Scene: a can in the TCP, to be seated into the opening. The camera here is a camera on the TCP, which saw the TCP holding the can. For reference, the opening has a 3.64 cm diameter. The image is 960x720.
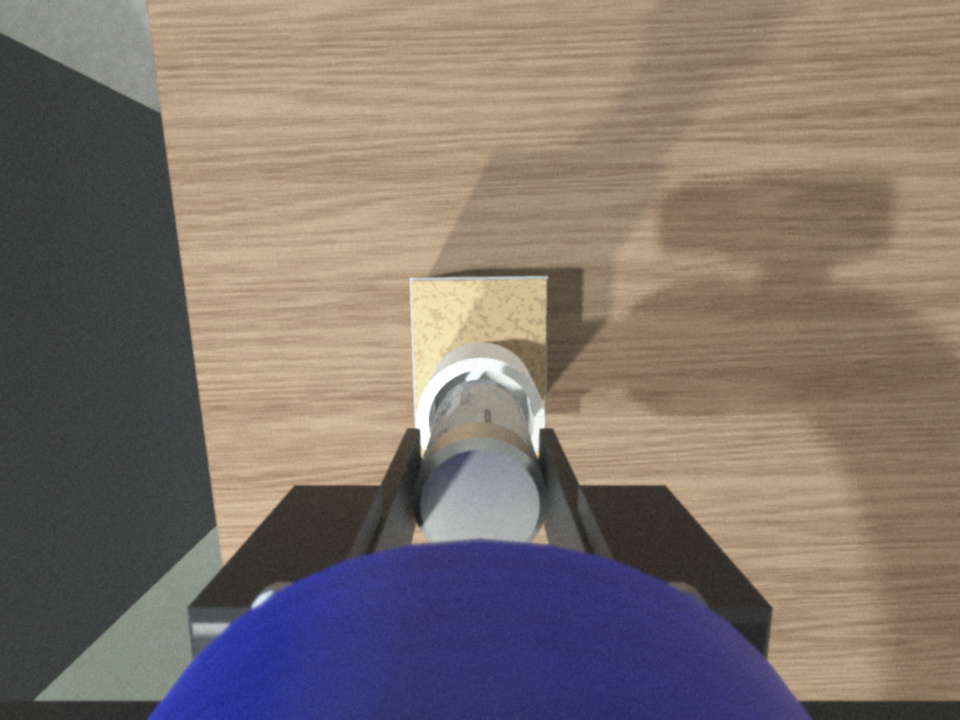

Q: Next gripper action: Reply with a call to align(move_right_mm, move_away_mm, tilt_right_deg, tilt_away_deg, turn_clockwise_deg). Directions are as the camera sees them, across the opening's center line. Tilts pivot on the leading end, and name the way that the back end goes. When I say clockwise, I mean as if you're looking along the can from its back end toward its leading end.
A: align(0.4, 1.0, 0, 0, 0)
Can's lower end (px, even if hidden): [480, 420]
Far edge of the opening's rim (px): [481, 472]
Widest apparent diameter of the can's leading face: 75 px
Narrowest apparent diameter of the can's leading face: 72 px
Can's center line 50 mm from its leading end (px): [480, 479]
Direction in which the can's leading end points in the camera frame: [0.00, -0.17, 0.99]
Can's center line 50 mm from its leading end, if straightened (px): [480, 479]
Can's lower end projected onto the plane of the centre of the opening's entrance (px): [479, 419]
